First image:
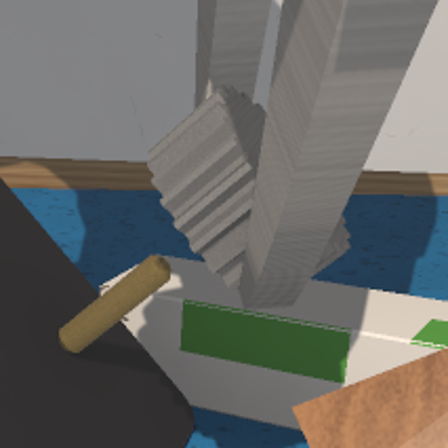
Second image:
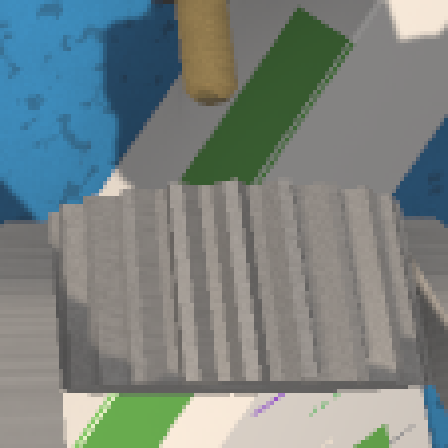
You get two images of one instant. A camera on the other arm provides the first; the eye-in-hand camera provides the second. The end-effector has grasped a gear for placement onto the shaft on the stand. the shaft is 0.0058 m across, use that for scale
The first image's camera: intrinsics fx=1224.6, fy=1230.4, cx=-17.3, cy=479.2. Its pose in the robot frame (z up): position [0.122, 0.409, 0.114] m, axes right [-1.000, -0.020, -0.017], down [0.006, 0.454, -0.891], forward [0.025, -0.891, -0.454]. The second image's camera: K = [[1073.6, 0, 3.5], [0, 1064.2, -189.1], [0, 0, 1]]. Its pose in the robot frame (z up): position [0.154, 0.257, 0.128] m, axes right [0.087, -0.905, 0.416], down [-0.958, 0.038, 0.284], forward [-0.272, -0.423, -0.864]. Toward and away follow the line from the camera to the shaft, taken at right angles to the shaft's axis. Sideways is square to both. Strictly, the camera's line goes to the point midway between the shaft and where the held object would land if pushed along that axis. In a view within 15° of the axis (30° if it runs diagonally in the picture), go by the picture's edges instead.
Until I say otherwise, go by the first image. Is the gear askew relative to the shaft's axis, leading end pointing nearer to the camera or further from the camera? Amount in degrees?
0°
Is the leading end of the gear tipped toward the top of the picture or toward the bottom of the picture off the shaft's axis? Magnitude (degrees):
0°
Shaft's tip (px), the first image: x=165, y=263
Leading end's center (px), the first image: x=214, y=225
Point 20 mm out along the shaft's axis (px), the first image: x=250, y=194
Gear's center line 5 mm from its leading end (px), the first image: x=236, y=207
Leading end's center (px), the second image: x=219, y=214
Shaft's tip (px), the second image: x=212, y=101
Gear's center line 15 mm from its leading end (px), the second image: x=236, y=378
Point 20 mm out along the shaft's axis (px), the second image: x=234, y=301
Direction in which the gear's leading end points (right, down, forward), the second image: [-0.01, -0.86, 0.51]
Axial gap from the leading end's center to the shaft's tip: 11.8 mm
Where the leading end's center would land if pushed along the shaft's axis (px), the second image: x=207, y=100
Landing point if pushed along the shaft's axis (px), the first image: x=164, y=265
